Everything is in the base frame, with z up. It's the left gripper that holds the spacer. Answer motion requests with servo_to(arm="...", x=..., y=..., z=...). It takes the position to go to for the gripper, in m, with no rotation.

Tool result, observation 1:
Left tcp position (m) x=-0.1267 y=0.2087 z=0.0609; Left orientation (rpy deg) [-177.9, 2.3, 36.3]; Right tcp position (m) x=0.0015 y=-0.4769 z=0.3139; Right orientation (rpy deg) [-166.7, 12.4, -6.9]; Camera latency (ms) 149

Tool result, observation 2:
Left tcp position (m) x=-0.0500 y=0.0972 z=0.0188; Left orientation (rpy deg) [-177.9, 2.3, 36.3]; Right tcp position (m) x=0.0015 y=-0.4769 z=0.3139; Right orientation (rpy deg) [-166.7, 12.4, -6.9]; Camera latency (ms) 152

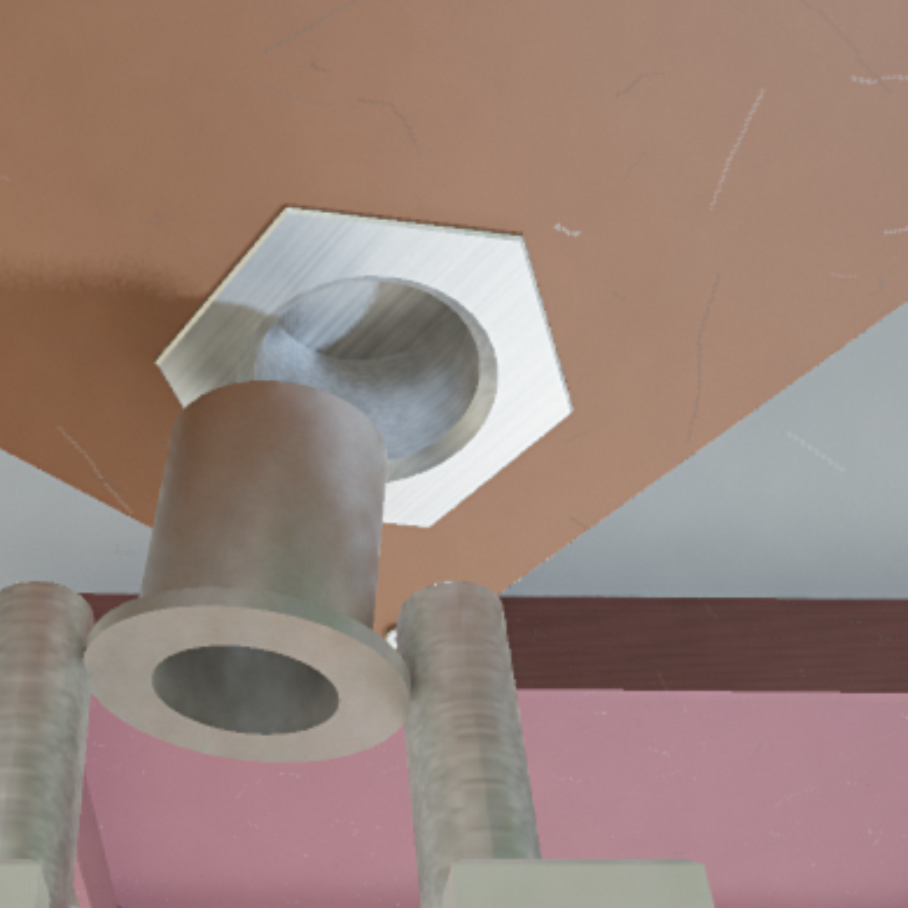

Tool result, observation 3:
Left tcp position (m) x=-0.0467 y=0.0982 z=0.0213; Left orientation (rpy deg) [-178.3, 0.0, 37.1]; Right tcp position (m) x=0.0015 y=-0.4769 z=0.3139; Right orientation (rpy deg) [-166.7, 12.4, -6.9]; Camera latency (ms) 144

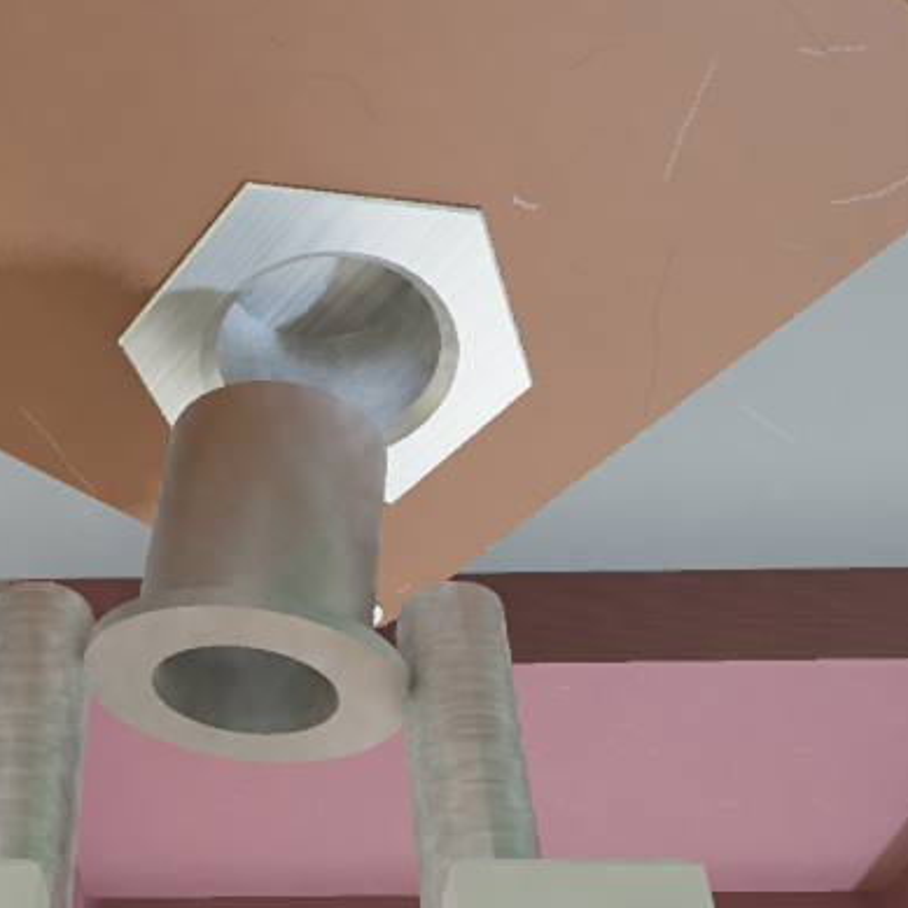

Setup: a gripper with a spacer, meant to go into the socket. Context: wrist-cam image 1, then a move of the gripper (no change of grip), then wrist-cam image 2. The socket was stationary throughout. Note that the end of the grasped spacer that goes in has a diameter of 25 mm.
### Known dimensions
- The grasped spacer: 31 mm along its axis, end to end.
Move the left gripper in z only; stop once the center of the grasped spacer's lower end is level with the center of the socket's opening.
servo_to(arm="left", x=-0.0467, y=0.0982, z=0.0077)
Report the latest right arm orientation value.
[-166.7, 12.4, -6.9]
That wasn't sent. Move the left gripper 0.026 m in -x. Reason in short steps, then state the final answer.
Now at x=-0.0467 y=0.0982 z=0.0213
Move by x=-0.0260 y=0.0000 z=0.0000
x: -0.0467 - 0.0260 = -0.0727
y: 0.0982 + 0.0000 = 0.0982
z: 0.0213 + 0.0000 = 0.0213
Answer: servo_to(arm="left", x=-0.0727, y=0.0982, z=0.0213)
